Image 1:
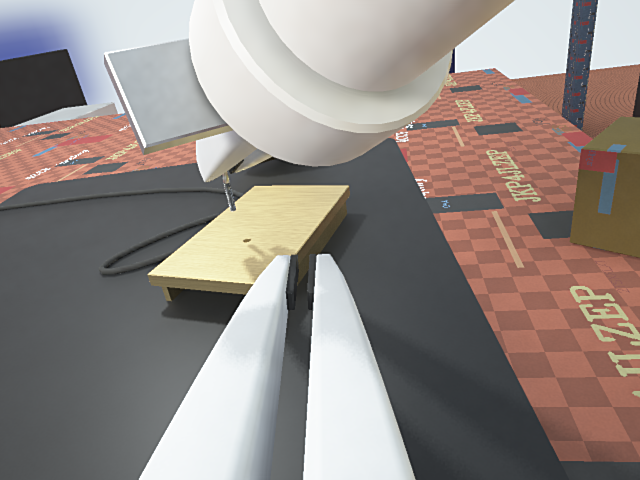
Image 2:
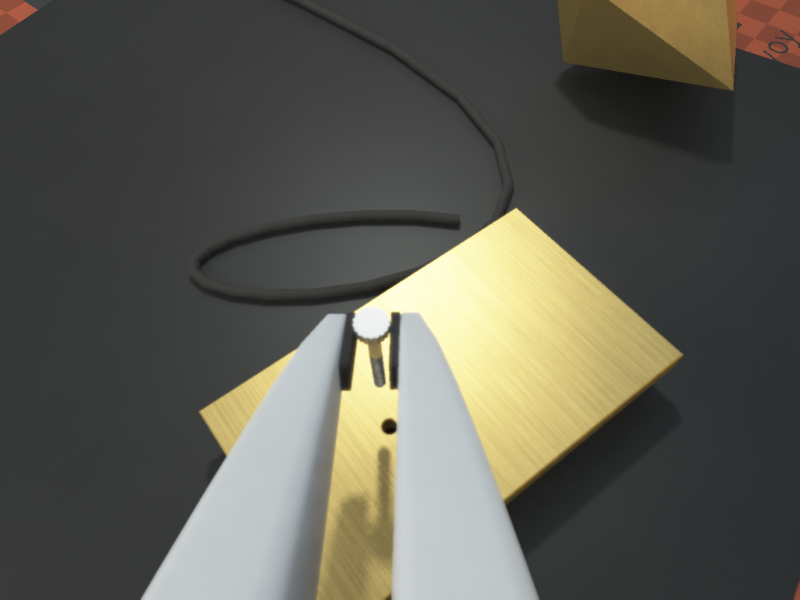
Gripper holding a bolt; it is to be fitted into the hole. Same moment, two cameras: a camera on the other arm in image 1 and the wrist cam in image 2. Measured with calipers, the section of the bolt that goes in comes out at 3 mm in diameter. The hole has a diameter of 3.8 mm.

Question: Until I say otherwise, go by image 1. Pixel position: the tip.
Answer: (233, 210)
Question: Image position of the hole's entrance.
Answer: (247, 240)
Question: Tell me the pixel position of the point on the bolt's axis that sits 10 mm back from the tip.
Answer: (228, 190)
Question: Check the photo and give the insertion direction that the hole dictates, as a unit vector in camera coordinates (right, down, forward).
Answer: [0.14, 0.88, 0.46]
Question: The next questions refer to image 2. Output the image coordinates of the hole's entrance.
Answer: (389, 426)
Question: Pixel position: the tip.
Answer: (379, 382)
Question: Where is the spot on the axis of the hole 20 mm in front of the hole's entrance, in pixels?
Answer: (385, 391)
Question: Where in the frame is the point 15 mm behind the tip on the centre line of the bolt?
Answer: (375, 350)
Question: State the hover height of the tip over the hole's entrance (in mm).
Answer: 15.0 mm
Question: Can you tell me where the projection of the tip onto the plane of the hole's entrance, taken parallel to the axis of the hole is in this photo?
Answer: (383, 408)
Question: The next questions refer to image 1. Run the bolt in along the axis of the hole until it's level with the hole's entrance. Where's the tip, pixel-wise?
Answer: (240, 238)
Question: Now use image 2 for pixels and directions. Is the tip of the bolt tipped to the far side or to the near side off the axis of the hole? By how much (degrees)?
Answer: 0°
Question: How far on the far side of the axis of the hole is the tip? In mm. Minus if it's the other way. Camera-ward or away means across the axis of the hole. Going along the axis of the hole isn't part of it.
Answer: 4.8
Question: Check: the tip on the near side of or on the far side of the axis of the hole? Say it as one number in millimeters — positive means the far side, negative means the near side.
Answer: 4.8
